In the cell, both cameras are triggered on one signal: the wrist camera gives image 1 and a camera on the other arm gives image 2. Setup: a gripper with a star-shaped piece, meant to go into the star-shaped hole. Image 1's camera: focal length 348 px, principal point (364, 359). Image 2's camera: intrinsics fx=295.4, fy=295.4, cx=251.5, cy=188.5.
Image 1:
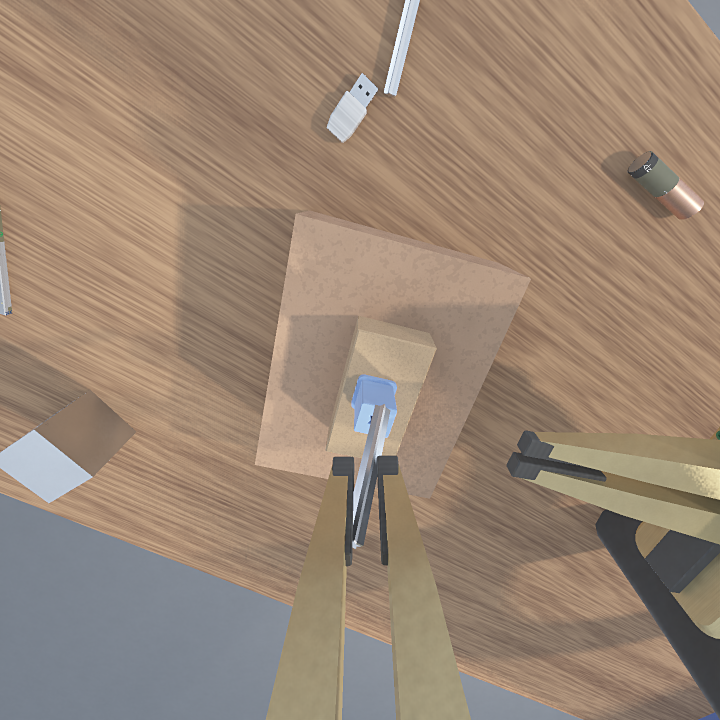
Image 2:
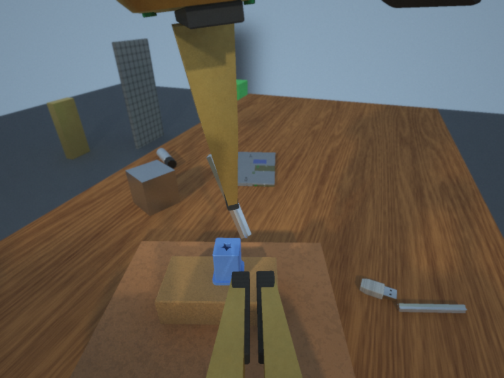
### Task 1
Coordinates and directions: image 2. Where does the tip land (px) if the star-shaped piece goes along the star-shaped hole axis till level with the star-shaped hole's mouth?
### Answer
(246, 245)
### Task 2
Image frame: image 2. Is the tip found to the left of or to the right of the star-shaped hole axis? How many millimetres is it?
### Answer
13.6 mm right
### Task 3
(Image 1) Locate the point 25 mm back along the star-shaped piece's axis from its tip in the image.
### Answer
(372, 453)
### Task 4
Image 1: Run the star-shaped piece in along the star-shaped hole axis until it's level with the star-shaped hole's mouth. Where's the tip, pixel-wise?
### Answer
(381, 398)
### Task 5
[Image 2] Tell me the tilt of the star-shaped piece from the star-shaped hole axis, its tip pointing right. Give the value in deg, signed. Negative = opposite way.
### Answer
18.2
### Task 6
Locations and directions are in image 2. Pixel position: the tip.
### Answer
(246, 236)
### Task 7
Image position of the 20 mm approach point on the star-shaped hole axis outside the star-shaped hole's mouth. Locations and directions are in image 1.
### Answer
(376, 446)
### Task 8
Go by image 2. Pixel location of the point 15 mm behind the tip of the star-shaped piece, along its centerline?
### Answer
(238, 217)
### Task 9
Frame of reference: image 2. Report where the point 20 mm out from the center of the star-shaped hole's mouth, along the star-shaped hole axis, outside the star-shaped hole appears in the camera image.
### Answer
(225, 223)
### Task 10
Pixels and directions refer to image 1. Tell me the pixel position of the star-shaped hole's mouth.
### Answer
(375, 421)
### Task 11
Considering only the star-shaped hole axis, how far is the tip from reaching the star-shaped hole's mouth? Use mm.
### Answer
8.8 mm
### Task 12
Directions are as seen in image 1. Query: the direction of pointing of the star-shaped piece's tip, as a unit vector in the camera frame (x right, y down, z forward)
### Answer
[0.21, -0.65, 0.73]
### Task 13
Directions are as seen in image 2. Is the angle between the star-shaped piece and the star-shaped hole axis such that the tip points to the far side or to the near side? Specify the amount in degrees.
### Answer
10.1° to the near side
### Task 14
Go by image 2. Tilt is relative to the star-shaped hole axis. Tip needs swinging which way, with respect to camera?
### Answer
Away from the camera.
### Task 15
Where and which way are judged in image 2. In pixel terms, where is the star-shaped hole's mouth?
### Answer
(227, 246)
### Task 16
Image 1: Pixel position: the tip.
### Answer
(382, 408)
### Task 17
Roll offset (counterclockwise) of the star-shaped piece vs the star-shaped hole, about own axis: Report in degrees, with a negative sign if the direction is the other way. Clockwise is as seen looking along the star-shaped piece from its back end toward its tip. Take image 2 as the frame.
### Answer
15.9
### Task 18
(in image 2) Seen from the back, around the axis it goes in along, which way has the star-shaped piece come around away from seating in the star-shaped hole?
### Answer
Counterclockwise
